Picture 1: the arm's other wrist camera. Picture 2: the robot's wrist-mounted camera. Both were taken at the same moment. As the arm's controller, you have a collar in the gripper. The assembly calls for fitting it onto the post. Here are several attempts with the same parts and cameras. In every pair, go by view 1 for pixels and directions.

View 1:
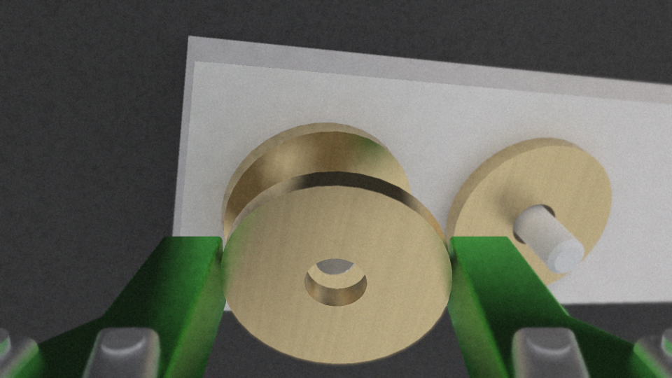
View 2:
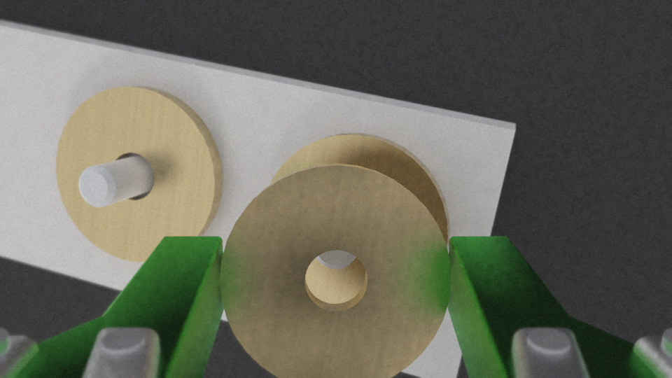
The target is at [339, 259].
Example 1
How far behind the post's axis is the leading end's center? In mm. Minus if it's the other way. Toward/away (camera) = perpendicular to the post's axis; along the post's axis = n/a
-3.3

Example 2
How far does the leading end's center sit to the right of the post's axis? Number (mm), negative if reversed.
-0.8

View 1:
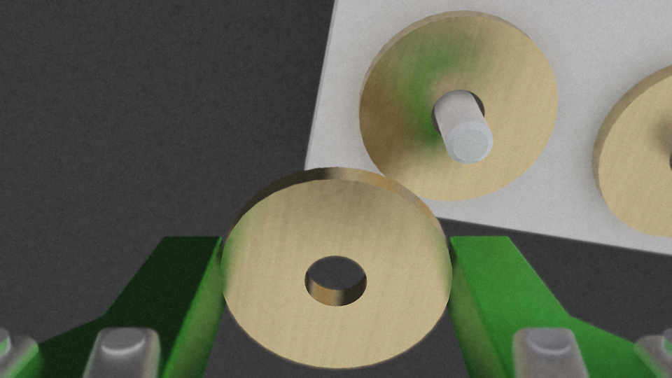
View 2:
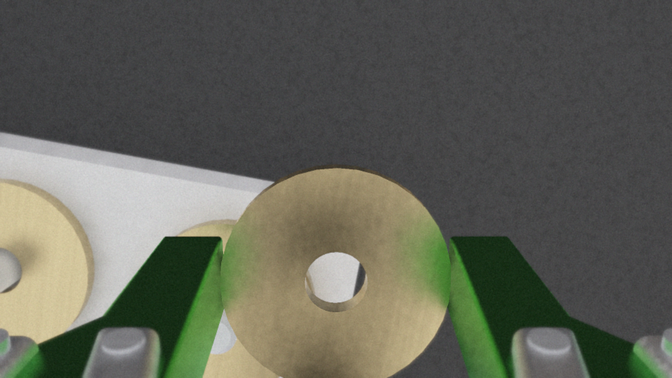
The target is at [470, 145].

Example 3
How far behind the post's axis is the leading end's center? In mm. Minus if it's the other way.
+11.4

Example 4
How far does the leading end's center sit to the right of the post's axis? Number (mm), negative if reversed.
-25.4
